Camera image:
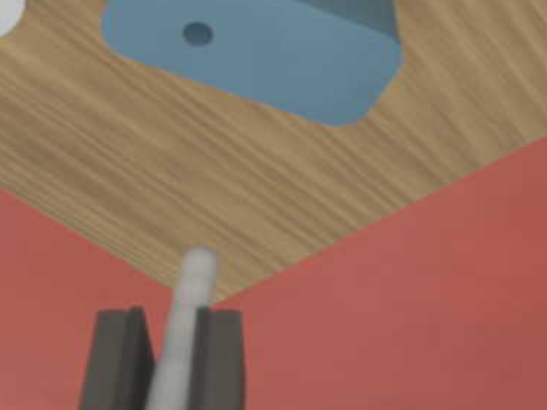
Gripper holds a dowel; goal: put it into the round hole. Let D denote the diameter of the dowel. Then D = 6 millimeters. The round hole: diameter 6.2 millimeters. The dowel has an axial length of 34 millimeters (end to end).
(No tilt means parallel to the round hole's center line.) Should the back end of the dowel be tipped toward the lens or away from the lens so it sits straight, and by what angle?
Toward the lens, 4°

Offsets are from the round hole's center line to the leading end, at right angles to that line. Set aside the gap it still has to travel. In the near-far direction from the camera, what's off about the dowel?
It's too far from the camera.

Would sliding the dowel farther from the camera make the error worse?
Yes

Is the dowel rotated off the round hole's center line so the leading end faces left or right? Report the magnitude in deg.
right, 6 degrees

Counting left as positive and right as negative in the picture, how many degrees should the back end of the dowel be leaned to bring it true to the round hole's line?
-6°

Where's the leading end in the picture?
(202, 249)

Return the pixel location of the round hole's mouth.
(198, 34)

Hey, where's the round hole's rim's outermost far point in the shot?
(196, 46)

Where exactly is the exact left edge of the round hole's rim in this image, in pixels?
(182, 32)

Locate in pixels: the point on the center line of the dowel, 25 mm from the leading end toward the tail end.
(169, 400)

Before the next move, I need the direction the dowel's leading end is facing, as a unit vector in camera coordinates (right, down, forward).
[0.11, -0.71, 0.69]

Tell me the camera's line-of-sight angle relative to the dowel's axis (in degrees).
58 degrees

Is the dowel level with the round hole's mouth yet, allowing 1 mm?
no

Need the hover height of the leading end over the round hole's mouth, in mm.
49.5 mm

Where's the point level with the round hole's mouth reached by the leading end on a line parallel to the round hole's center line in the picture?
(221, 53)

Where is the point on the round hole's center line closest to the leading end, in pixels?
(172, 229)
